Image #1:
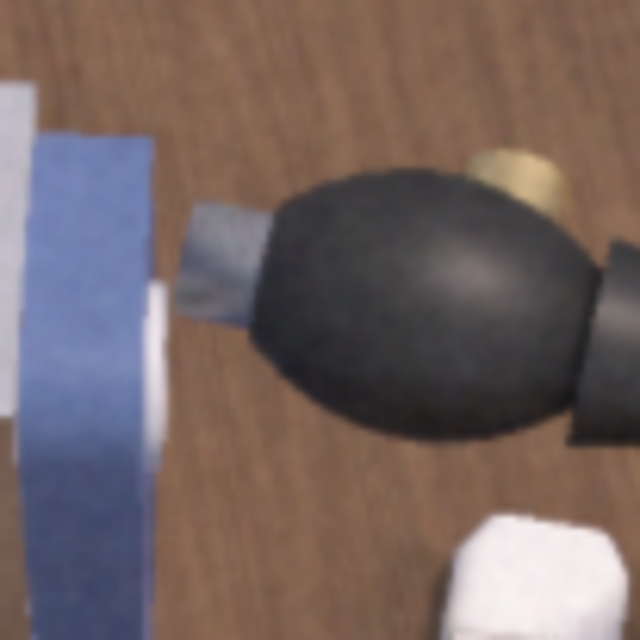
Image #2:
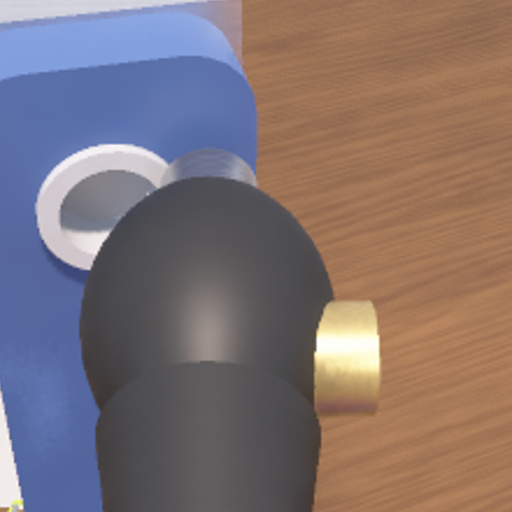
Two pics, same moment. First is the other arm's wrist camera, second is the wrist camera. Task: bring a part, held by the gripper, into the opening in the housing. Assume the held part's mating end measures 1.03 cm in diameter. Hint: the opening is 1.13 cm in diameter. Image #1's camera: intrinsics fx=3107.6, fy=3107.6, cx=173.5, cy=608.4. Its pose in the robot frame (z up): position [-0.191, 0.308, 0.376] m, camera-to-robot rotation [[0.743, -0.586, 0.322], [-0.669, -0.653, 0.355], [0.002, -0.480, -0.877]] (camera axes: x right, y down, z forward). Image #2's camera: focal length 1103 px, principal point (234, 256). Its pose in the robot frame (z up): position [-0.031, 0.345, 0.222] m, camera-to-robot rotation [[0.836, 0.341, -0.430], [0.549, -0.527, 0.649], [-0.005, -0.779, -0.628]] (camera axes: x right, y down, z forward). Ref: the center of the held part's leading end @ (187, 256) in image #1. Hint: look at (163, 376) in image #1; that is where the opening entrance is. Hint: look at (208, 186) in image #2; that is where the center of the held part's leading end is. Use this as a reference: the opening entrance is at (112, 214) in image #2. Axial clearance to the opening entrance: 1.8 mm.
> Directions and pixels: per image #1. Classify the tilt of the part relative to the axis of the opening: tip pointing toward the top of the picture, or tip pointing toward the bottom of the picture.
up
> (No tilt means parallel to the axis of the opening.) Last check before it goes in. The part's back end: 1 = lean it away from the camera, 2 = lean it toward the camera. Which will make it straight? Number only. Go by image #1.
1
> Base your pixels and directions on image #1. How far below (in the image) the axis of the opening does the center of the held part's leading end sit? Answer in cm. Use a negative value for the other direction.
-1.0
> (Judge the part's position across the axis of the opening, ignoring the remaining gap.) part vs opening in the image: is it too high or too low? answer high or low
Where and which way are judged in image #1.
high
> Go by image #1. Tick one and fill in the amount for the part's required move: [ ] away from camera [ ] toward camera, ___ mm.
Toward camera, 3 mm
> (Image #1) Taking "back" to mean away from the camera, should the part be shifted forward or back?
forward
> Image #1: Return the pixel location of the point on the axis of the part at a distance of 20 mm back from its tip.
(413, 304)
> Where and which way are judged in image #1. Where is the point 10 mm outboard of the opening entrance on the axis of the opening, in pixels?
(280, 379)
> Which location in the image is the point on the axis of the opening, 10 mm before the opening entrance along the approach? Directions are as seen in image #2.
(126, 271)
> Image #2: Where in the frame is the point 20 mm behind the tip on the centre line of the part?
(208, 314)
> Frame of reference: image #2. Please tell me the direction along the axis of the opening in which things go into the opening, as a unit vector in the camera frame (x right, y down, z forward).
[-0.23, -0.61, 0.76]
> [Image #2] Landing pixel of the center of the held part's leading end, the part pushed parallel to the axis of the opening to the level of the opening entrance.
(205, 177)
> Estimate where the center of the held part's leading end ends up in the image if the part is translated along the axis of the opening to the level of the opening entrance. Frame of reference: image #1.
(167, 256)
